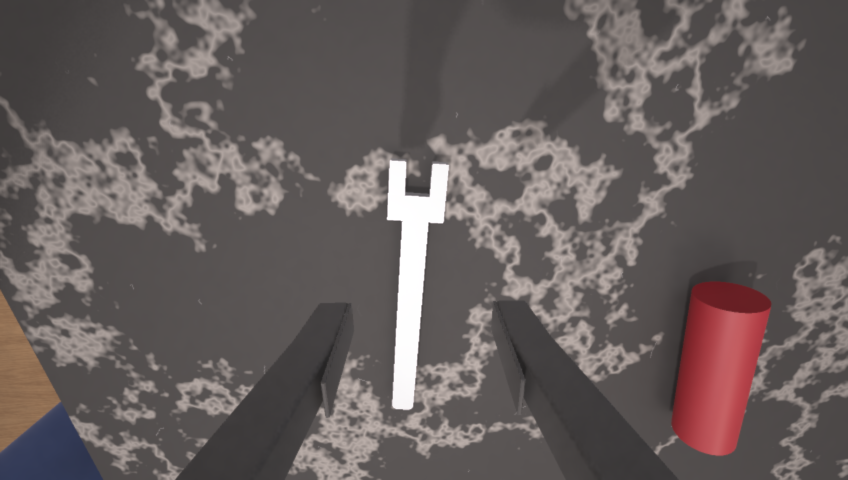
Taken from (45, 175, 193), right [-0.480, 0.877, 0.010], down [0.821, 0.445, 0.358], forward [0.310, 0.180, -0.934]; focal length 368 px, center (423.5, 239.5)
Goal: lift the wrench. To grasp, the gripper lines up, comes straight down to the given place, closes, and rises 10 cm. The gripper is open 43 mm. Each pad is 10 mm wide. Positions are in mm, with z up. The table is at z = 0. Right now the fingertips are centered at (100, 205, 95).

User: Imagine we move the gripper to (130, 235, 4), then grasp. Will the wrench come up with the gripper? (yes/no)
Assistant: no
